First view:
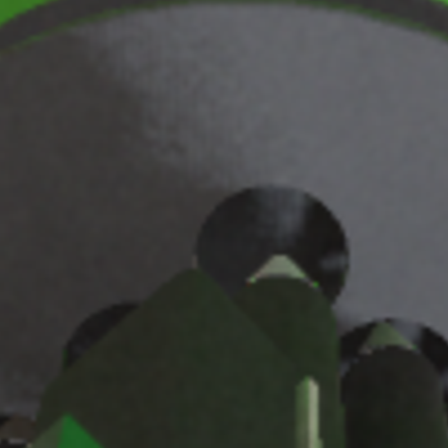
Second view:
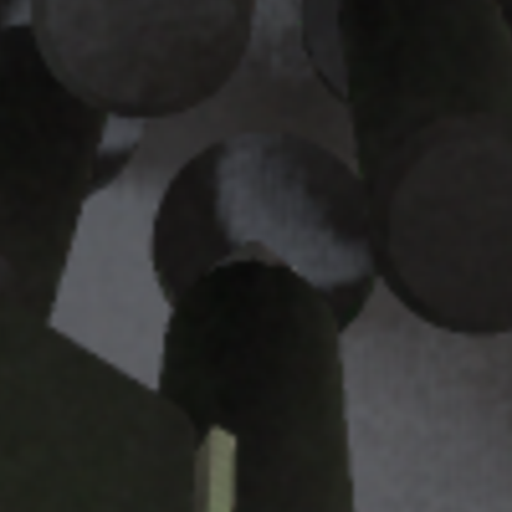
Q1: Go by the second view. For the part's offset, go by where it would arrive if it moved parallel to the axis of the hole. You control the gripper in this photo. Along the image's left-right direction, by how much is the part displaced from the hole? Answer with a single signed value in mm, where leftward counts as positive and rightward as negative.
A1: +1 mm

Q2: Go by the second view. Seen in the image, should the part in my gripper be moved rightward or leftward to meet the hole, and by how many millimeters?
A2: Rightward, 1 mm
